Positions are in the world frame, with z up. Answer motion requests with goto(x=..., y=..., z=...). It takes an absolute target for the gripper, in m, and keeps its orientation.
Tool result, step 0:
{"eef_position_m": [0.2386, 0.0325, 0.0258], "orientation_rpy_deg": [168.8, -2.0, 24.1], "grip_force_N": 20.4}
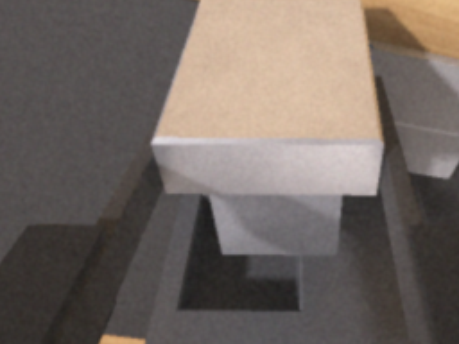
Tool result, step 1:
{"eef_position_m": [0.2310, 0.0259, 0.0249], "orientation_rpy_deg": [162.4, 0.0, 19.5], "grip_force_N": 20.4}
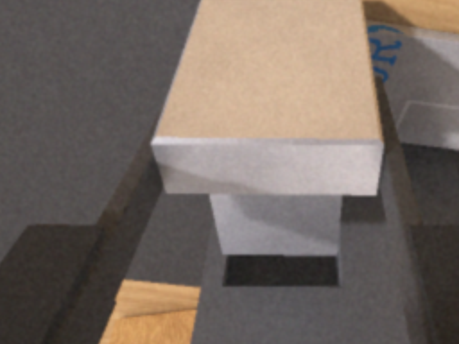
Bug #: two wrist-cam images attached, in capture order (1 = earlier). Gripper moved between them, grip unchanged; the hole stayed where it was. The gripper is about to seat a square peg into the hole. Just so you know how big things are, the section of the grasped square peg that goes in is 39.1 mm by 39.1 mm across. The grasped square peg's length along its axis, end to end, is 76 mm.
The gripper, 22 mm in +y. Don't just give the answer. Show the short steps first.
Now at [0.2310, 0.0259, 0.0249]
Move by [0.0000, 0.0220, 0.0000]
x: 0.2310 + 0.0000 = 0.2310
y: 0.0259 + 0.0220 = 0.0479
z: 0.0249 + 0.0000 = 0.0249
=> goto(x=0.2310, y=0.0479, z=0.0249)

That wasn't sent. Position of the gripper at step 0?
[0.2386, 0.0325, 0.0258]
